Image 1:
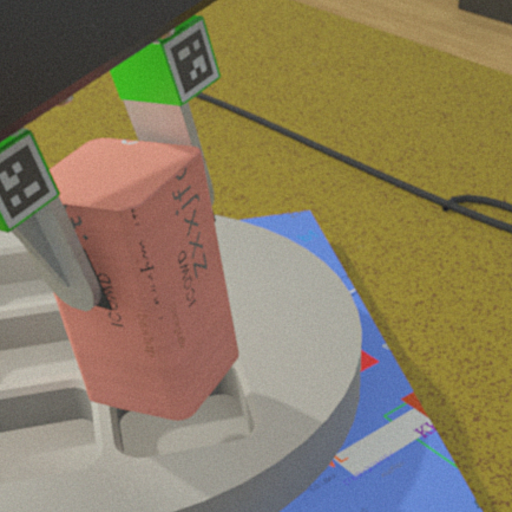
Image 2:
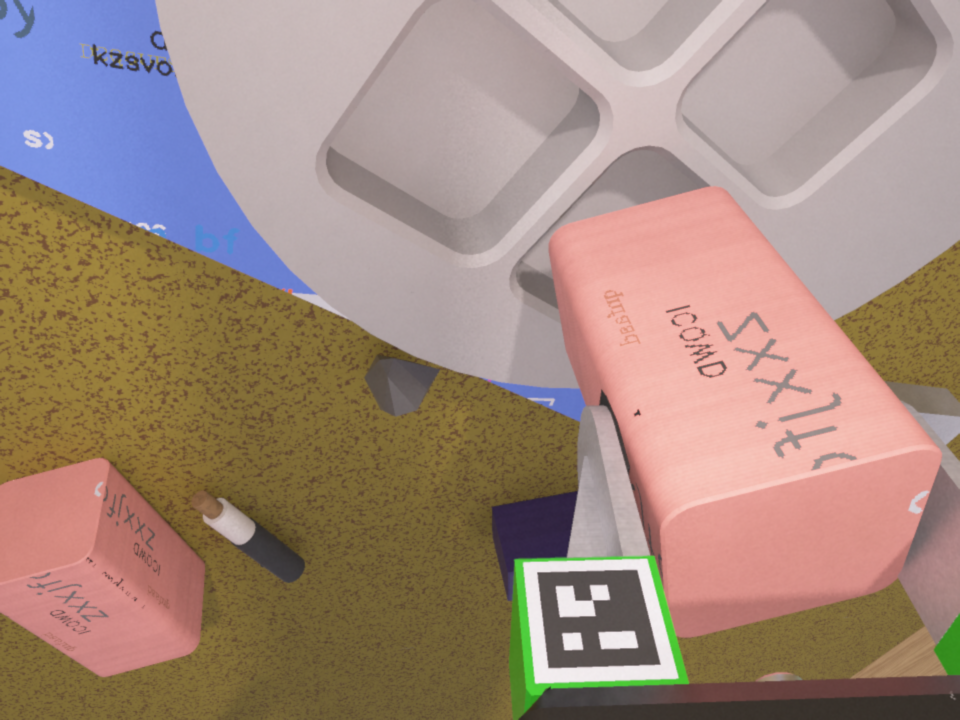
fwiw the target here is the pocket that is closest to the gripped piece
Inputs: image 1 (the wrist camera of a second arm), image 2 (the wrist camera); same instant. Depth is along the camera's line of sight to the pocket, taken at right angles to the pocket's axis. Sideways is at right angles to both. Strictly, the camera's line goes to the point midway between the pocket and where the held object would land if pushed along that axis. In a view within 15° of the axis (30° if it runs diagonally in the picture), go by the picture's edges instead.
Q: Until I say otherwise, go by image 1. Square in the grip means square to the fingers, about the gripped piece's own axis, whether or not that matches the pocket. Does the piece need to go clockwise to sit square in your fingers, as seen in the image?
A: Yes

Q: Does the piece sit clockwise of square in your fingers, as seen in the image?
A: No

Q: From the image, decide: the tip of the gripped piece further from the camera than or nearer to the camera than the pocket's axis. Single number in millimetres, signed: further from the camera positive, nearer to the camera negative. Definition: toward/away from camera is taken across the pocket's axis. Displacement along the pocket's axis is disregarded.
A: 1.0

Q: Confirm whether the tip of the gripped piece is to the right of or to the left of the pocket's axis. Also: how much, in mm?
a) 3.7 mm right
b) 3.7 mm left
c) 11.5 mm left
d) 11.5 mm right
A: b

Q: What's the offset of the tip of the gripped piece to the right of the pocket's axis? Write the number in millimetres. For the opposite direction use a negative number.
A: -3.7

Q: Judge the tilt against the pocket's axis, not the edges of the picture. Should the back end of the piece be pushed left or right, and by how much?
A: Right, 5°
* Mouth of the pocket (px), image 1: [181, 402]
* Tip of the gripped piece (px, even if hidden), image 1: [165, 375]
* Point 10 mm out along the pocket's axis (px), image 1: [178, 378]
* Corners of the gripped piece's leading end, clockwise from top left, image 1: [146, 334], [242, 351], [186, 423], [84, 400]
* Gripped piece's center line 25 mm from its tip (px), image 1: [148, 308]
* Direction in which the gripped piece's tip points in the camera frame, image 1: [0.10, 0.76, 0.65]
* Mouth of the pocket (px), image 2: [631, 259]
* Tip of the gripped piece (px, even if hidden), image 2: [642, 279]
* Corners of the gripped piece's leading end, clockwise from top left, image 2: [546, 230], [728, 182], [724, 321], [569, 361]
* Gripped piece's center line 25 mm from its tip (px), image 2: [684, 356]
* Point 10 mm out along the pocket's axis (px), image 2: [647, 287]
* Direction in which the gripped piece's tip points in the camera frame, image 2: [-0.15, -0.66, 0.74]
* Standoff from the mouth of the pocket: 10.9 mm
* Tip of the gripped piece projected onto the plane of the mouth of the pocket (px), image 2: [625, 248]
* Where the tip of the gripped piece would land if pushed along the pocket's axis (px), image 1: [169, 402]

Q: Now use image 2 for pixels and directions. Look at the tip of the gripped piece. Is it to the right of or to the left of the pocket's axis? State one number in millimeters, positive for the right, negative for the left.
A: -0.1

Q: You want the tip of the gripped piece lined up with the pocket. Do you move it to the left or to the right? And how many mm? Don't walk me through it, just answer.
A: 0.1 mm right
